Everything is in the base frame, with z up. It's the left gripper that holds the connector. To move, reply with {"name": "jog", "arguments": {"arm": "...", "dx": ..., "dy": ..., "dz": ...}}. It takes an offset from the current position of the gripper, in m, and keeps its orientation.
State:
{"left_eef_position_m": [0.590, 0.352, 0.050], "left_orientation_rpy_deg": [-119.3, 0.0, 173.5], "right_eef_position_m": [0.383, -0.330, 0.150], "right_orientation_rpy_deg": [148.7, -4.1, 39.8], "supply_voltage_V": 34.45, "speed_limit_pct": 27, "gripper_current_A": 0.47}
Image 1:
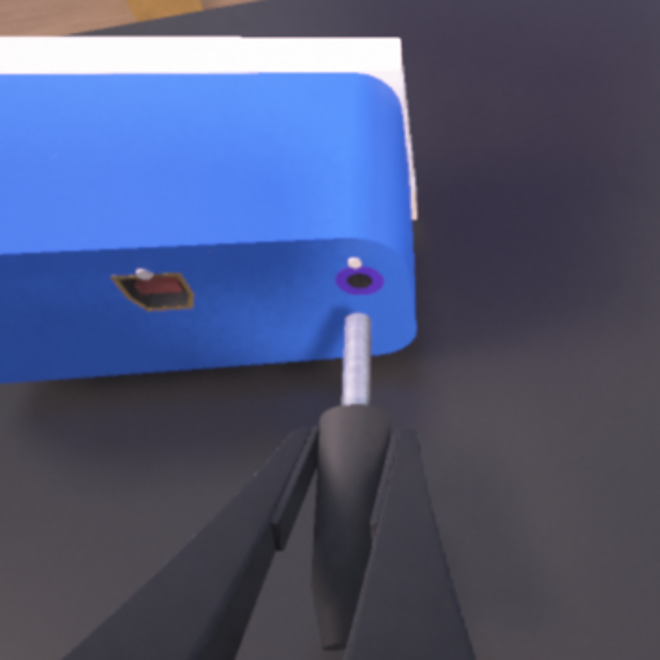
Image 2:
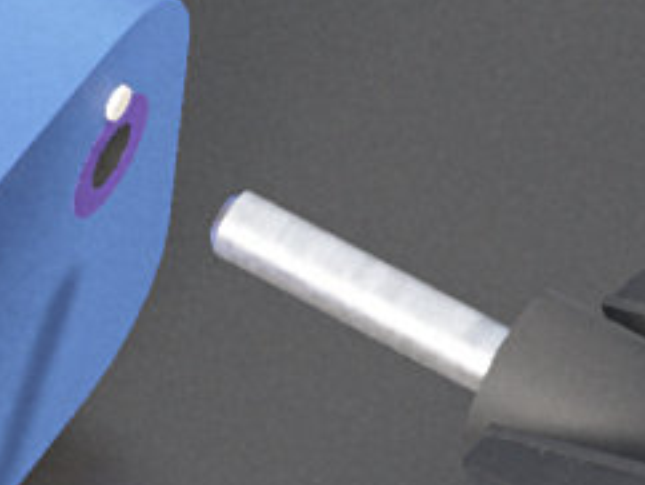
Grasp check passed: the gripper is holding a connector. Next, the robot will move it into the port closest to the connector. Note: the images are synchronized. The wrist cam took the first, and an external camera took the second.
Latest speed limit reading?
27%

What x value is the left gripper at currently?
0.590 m
